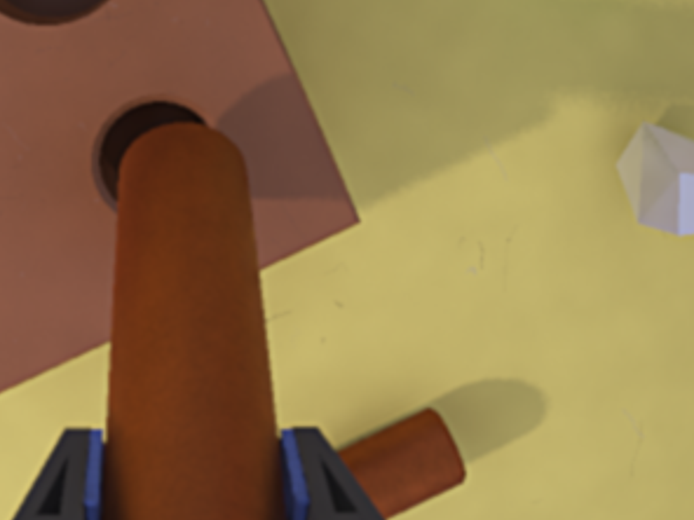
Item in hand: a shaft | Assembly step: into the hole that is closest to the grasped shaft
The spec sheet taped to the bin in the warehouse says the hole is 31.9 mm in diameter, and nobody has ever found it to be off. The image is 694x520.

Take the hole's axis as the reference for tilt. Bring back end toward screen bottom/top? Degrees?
Toward screen top, 23°
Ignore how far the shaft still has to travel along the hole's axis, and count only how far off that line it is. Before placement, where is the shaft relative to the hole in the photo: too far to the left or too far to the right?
It's too far to the right.
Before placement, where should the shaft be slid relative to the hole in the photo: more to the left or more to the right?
It should be slid more to the left.
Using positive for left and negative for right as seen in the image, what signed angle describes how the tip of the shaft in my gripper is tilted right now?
-4°
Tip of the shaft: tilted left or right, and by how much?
Right by 4°
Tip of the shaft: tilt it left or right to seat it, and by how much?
Left by 4°
